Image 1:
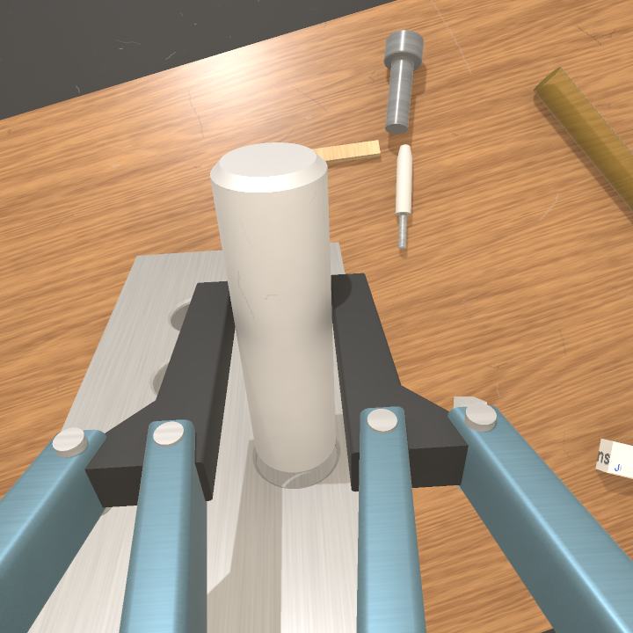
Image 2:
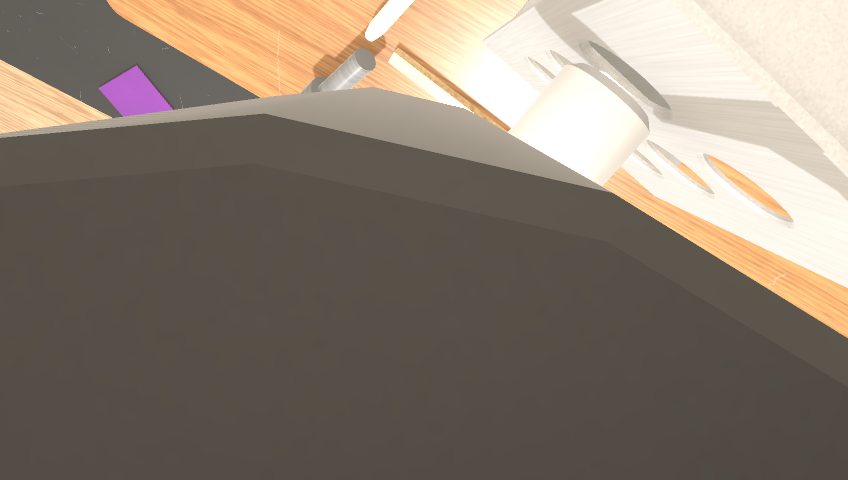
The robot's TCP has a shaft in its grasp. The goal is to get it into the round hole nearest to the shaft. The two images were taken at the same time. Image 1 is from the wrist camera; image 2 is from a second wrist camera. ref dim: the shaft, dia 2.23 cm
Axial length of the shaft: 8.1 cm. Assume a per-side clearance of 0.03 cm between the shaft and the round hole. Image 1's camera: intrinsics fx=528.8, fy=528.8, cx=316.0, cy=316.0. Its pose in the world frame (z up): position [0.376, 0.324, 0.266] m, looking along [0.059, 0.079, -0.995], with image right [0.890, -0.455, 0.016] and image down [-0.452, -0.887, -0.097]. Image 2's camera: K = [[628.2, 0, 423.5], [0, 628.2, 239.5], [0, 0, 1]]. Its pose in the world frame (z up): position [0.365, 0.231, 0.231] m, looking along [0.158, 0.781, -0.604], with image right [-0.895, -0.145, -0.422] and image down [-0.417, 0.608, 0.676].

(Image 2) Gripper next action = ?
It's lined up and straight, so push it straight in.
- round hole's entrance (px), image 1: (296, 451)
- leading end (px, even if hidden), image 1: (295, 443)
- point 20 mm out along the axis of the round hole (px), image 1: (291, 401)
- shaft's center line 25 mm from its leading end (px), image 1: (289, 377)
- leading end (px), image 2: (613, 92)
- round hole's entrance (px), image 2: (624, 80)
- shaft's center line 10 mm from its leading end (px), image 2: (579, 130)
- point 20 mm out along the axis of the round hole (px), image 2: (558, 155)
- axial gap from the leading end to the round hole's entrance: 3.3 mm
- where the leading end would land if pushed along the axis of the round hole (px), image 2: (624, 79)
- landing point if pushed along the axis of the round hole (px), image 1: (296, 451)

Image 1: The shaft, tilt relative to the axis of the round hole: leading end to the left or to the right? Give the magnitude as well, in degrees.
0°
